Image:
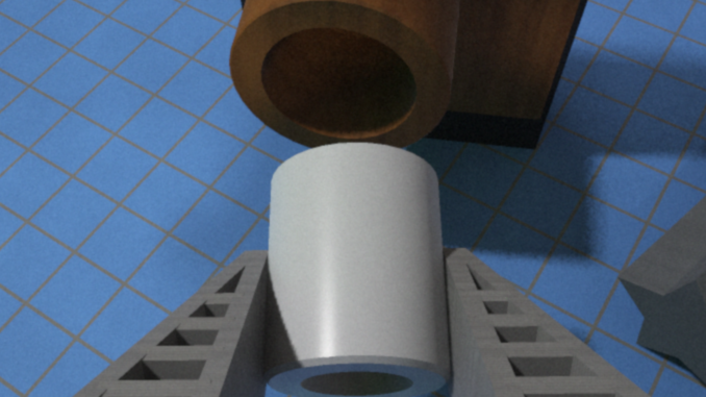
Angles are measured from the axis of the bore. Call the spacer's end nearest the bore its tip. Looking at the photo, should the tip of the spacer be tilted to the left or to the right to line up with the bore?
To the right.
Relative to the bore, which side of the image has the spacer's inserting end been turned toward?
Left
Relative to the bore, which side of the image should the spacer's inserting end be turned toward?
Right
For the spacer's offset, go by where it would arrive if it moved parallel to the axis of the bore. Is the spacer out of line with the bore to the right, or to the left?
right
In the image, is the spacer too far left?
No
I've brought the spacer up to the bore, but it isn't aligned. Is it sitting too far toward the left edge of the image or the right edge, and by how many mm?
The right edge, 5.7 mm
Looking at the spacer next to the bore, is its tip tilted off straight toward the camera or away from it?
Its tip is tilted off toward the camera.
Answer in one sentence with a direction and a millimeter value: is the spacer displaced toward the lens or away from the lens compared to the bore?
It is displaced 0.9 mm away from the lens.
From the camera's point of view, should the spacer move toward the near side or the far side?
Toward the near side.
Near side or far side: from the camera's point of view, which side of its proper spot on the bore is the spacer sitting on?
Far side
